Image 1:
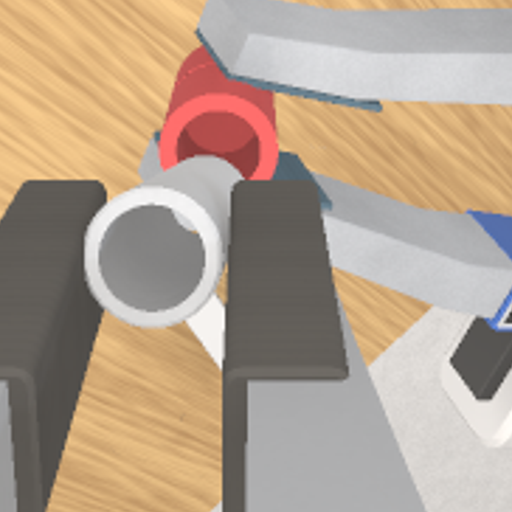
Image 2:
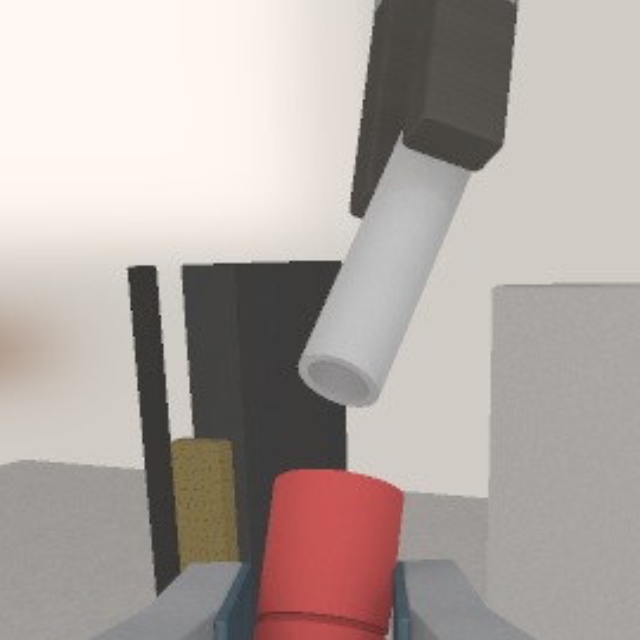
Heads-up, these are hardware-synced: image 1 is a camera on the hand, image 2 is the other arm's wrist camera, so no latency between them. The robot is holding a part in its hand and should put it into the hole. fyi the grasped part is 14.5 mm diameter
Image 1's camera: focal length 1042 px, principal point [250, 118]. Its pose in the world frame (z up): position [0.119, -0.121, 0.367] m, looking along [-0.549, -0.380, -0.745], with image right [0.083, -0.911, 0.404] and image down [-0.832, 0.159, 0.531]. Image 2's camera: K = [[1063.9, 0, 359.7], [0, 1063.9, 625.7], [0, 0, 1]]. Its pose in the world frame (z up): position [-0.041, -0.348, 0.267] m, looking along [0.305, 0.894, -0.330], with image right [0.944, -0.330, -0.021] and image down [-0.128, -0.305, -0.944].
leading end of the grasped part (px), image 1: [204, 200]
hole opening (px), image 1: [218, 151]
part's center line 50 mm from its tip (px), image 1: [166, 242]
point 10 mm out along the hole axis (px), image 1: [216, 170]
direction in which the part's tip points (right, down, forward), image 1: [0.04, -0.02, 1.00]
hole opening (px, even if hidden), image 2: [339, 490]
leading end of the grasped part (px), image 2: [338, 381]
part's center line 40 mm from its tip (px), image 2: [417, 196]
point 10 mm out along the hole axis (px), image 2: [346, 432]
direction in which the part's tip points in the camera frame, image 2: [-0.35, 0.89, -0.30]
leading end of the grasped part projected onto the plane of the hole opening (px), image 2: [324, 490]
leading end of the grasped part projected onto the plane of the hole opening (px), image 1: [209, 161]
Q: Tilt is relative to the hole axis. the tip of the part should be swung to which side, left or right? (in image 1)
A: left
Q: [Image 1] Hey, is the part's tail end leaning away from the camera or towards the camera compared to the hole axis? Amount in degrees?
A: towards, 16 deg
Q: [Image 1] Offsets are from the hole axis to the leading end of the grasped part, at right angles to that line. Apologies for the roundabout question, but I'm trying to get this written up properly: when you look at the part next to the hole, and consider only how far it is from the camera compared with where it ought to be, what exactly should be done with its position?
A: Move it closer to the camera
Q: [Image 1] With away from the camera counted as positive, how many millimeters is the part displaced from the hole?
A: 2.1 mm
